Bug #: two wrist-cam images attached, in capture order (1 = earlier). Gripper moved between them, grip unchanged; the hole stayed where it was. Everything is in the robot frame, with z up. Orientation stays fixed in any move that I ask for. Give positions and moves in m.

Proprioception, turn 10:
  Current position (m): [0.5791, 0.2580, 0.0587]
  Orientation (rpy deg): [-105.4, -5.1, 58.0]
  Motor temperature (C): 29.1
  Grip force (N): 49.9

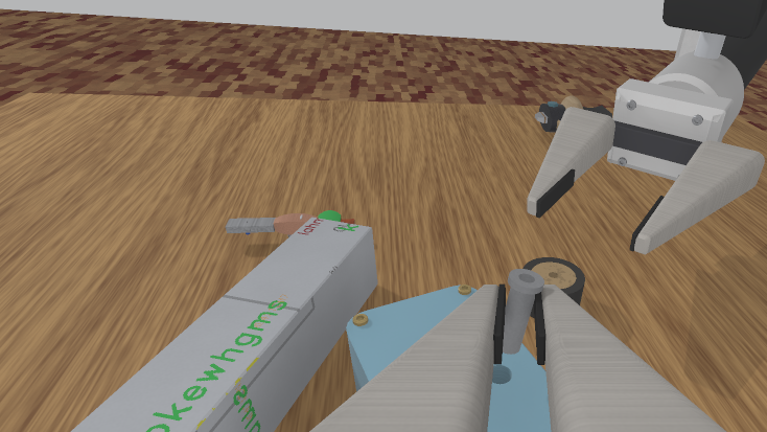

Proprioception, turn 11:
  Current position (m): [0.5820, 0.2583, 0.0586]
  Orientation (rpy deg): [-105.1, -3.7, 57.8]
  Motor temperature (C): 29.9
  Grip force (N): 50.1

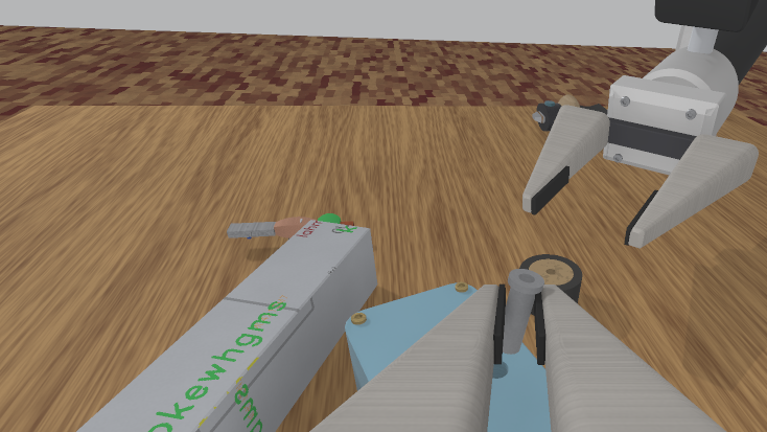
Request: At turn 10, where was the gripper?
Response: [0.5791, 0.2580, 0.0587]

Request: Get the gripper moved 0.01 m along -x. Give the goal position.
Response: [0.5720, 0.2583, 0.0586]
